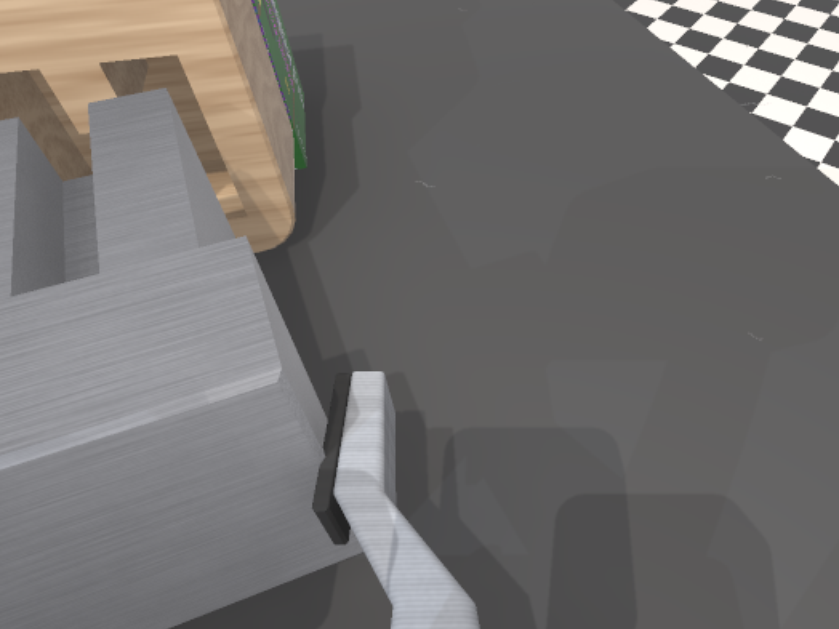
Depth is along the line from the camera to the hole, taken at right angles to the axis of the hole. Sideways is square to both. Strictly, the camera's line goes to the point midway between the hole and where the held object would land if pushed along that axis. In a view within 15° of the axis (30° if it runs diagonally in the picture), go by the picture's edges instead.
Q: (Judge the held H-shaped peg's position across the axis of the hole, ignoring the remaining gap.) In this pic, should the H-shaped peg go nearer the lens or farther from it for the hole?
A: Nearer

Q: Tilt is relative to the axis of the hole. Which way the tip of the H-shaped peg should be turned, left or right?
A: It should be turned to the right.

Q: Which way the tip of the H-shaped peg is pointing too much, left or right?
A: It points too much to the left.
